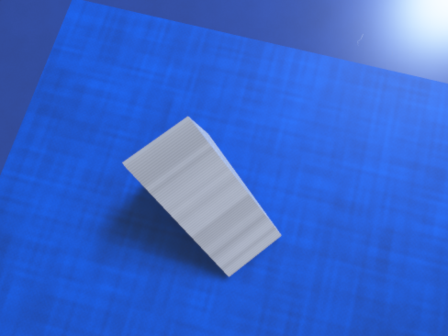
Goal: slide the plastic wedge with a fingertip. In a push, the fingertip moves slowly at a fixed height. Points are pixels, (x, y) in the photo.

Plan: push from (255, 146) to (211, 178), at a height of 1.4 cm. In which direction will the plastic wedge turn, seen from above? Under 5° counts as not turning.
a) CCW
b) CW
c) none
c
